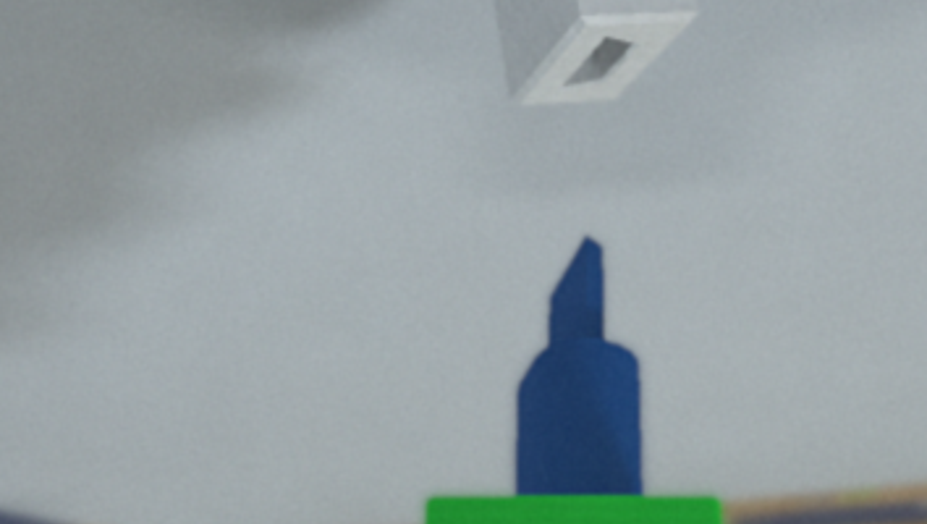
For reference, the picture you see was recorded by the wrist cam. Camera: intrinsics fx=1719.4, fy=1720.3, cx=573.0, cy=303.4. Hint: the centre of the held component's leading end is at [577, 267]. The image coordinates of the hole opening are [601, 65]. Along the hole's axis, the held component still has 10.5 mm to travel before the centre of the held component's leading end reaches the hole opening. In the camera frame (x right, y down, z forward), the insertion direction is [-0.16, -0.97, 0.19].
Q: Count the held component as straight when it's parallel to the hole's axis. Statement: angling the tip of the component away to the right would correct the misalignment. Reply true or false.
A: false

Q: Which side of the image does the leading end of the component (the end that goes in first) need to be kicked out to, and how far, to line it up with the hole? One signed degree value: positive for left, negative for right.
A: 7.3°

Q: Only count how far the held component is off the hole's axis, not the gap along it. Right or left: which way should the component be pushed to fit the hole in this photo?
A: It should be pushed to the right.

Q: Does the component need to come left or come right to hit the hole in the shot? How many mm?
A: Right, 3.2 mm

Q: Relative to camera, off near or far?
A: Far

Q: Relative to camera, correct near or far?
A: Near

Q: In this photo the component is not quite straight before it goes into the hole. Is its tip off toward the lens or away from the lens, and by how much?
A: Away from the lens, 23.9°

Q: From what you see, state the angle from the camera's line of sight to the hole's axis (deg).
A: 71.6°

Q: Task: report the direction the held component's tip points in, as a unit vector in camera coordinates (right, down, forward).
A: [0.00, -0.83, 0.56]

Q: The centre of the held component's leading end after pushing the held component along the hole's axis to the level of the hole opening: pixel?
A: [548, 92]

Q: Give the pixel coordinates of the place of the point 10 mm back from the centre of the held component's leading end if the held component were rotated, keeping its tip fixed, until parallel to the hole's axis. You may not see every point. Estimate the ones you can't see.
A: [606, 440]
